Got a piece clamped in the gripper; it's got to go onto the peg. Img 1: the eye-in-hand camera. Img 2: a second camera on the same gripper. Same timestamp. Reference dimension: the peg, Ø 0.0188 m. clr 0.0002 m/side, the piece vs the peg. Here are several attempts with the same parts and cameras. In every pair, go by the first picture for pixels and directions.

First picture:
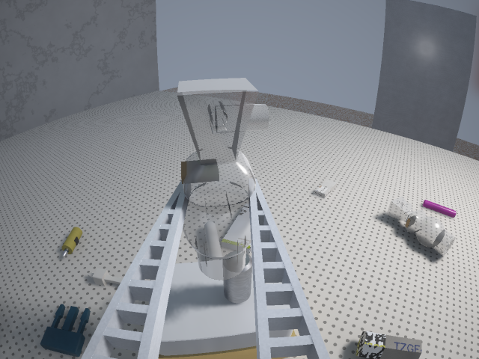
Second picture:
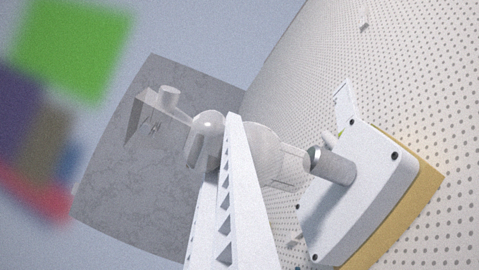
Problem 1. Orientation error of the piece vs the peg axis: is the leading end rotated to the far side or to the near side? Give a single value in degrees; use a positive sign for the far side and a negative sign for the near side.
5

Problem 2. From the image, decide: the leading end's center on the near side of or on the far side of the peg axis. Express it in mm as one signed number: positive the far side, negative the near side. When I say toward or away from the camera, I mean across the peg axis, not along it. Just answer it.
-5.5

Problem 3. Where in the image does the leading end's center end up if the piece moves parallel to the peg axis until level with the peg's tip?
(222, 265)

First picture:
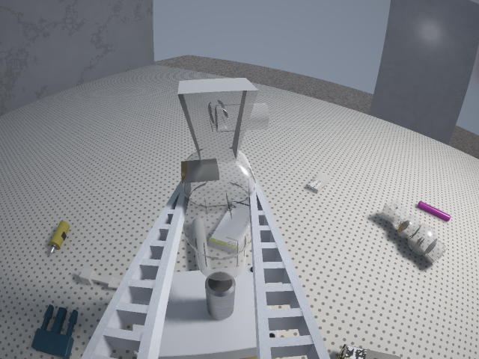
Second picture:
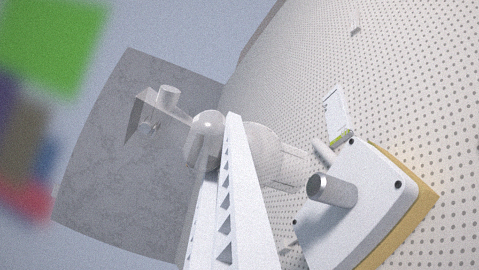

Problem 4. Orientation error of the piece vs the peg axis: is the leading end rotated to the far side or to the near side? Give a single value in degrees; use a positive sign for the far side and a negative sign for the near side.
-3

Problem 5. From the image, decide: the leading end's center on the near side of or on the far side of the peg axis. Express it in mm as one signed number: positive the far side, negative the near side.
6.8

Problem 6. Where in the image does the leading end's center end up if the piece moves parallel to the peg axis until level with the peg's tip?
(221, 273)

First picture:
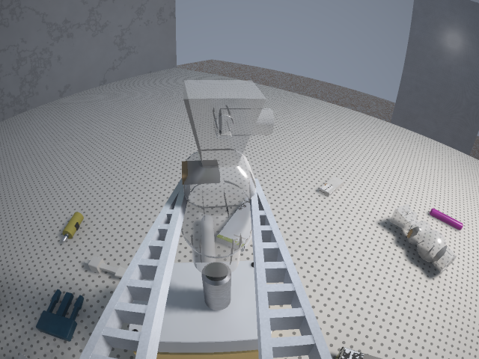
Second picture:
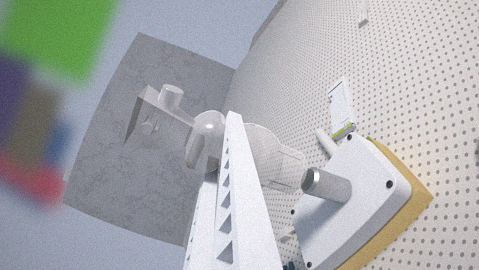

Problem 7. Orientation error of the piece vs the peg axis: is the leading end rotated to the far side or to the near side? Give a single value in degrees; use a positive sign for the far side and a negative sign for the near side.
3

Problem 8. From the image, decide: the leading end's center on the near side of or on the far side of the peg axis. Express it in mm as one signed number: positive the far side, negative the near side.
2.3

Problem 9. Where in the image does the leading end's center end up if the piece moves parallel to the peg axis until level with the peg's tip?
(216, 268)

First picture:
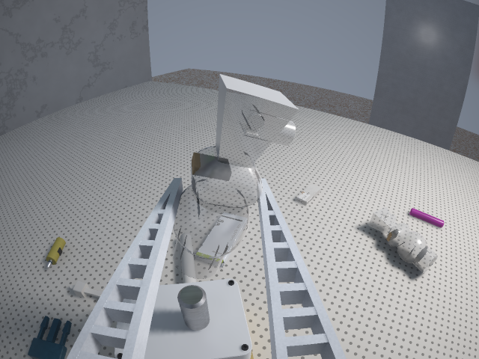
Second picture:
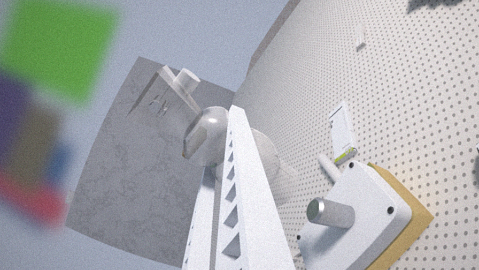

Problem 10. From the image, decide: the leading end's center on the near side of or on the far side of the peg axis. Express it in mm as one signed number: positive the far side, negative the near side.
5.8

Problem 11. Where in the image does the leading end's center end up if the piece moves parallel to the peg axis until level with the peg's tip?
(200, 286)
